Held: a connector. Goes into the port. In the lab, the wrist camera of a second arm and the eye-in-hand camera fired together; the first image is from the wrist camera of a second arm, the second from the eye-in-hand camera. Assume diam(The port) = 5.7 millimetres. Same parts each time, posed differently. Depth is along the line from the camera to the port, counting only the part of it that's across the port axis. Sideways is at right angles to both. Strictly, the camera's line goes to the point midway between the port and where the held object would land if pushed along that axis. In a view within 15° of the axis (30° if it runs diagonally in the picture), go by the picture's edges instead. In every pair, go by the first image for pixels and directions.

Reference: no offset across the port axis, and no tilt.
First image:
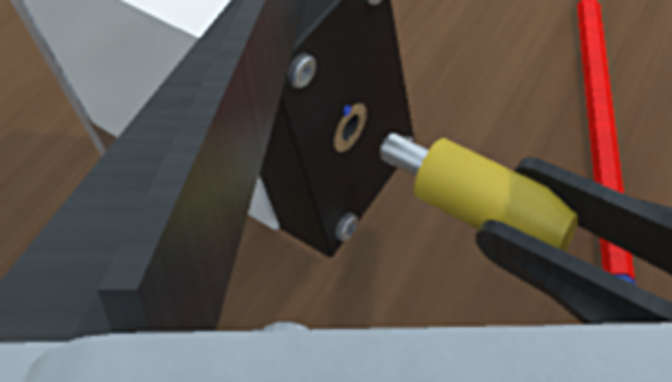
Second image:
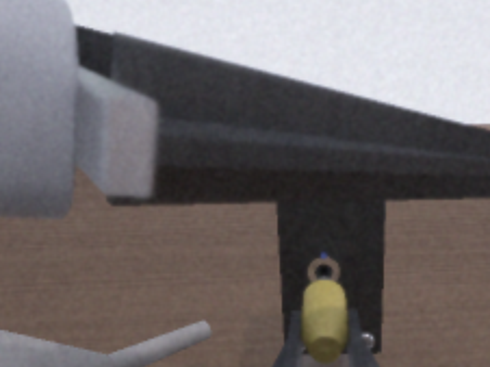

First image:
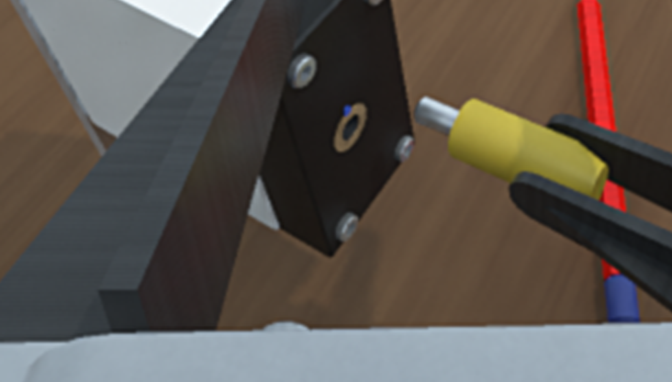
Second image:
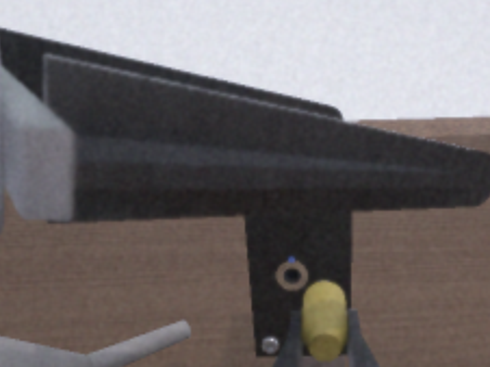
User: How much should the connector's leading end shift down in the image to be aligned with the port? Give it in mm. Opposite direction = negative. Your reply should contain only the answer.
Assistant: 9.2
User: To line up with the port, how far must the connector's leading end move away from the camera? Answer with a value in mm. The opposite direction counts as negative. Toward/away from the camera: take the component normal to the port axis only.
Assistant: -4.2
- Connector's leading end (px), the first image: (419, 108)
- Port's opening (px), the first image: (350, 127)

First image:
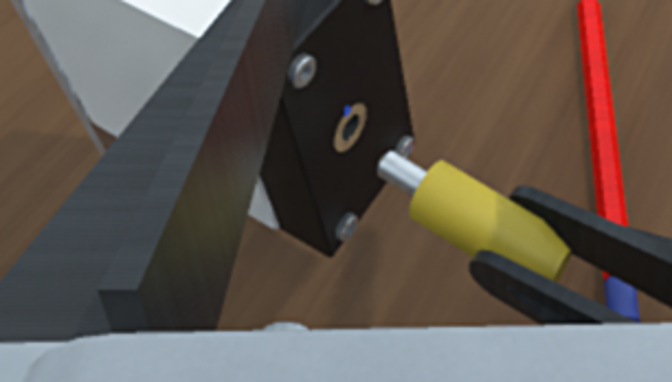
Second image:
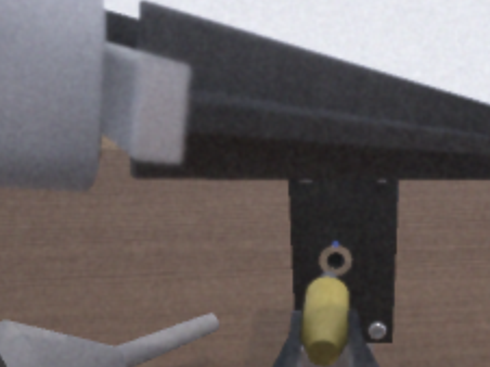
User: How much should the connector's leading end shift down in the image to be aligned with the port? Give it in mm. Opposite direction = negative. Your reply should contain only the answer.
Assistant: -3.1
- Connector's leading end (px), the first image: (382, 161)
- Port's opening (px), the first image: (350, 127)
